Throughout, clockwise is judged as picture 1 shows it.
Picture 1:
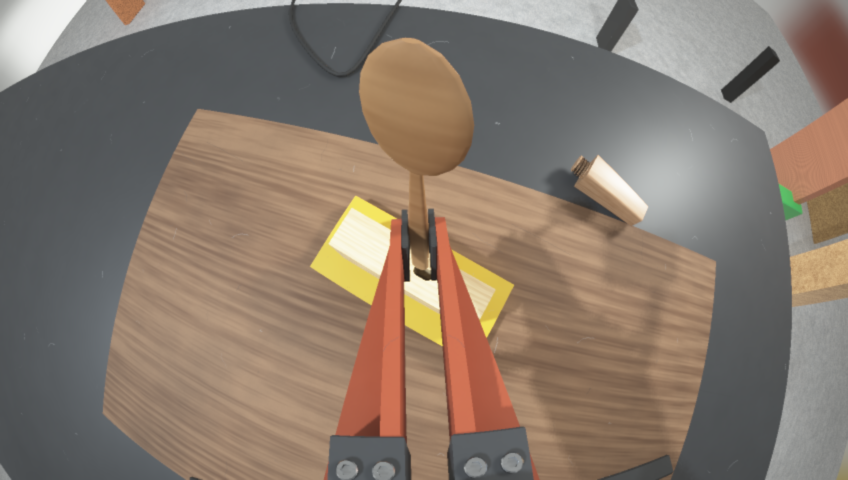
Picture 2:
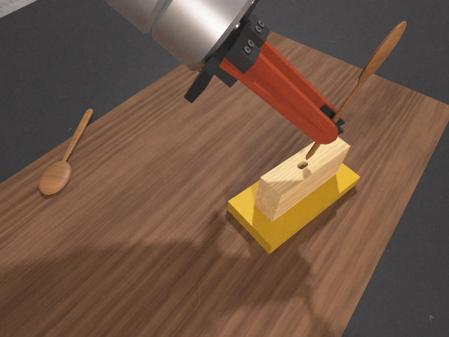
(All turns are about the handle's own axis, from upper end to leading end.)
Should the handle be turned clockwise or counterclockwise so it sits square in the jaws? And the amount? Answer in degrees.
Counterclockwise, 26°

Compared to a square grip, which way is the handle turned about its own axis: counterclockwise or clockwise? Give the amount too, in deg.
Clockwise, 26°
